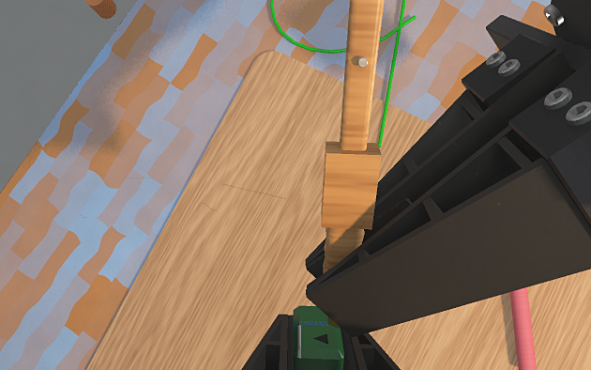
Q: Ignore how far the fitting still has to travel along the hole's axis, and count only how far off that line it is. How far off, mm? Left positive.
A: -3.2 mm

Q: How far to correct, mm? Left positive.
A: 3.2 mm

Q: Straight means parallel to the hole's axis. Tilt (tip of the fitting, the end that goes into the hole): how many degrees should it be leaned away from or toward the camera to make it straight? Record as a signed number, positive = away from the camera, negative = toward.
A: -10°

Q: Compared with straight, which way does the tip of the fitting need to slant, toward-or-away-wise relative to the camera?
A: Toward the camera
